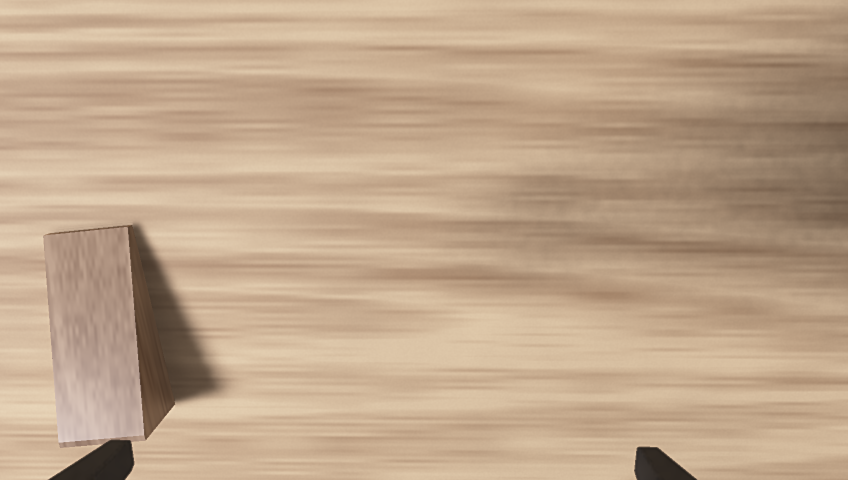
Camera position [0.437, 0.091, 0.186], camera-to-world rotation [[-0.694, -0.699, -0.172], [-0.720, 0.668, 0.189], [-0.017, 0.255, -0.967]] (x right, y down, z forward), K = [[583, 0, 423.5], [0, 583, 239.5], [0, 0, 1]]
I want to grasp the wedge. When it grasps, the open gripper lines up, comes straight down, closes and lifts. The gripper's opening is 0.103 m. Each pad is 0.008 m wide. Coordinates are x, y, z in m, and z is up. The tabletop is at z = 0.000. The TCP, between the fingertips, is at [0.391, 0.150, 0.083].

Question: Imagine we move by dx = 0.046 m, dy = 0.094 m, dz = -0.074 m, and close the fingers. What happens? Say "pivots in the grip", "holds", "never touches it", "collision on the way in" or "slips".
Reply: holds

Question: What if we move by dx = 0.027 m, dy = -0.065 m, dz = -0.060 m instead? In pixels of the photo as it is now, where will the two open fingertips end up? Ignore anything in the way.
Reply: [312, 118] and [686, 119]
